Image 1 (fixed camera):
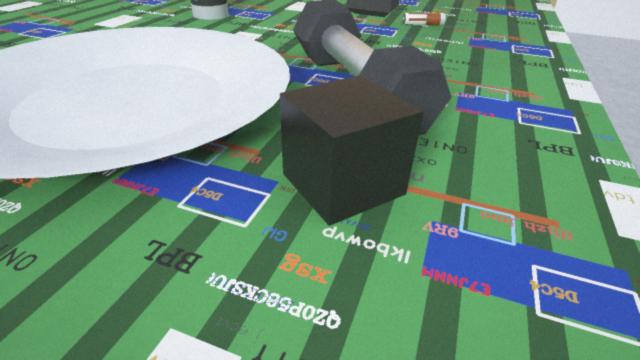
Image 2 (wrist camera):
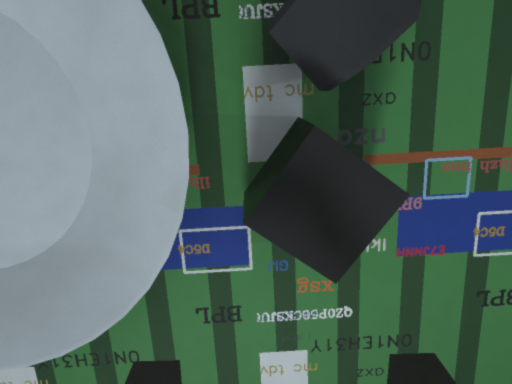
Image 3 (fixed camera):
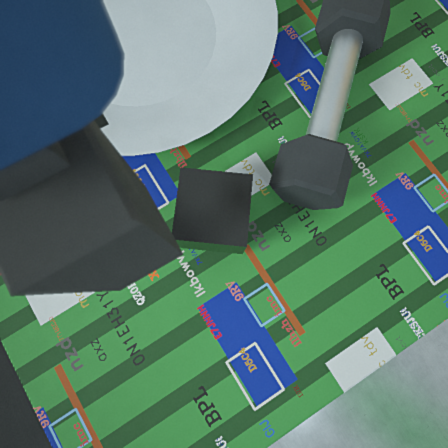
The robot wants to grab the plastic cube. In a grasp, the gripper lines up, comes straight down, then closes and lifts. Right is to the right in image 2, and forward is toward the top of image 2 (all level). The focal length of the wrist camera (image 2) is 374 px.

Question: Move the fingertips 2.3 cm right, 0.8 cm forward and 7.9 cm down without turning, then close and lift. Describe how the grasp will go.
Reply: It slips out as the fingers close.

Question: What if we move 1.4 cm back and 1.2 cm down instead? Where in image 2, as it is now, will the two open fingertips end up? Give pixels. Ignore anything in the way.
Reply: (190, 378) and (369, 373)

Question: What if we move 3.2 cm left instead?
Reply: (76, 372) and (282, 366)
